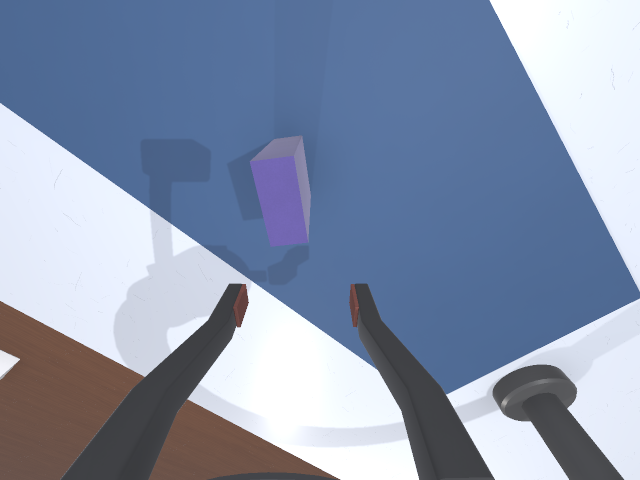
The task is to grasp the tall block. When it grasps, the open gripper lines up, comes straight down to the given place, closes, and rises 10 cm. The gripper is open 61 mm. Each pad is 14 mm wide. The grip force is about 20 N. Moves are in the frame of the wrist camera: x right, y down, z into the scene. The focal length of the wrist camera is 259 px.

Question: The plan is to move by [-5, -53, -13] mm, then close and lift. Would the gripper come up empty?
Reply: No
